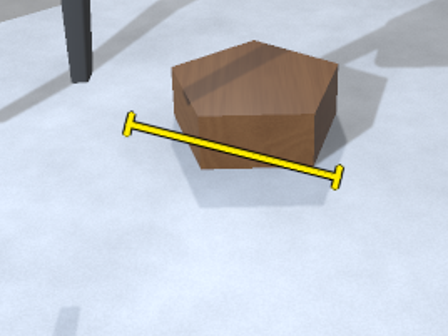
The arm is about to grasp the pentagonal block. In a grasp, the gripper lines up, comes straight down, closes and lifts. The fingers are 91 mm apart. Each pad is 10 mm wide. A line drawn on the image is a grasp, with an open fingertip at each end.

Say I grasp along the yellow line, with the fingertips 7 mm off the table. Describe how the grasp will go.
It slips out as the fingers close.
